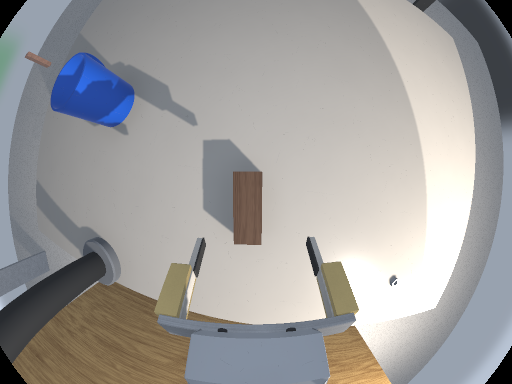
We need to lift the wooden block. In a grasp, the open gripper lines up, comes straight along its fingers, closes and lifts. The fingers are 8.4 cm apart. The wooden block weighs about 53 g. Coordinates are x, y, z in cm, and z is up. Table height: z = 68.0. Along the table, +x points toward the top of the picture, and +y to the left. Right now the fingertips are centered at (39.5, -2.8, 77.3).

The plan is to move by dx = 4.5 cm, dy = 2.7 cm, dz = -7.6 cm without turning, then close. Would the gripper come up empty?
No.

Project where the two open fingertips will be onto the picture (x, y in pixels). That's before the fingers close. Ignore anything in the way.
(198, 183) and (268, 182)

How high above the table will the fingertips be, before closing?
1.7 cm
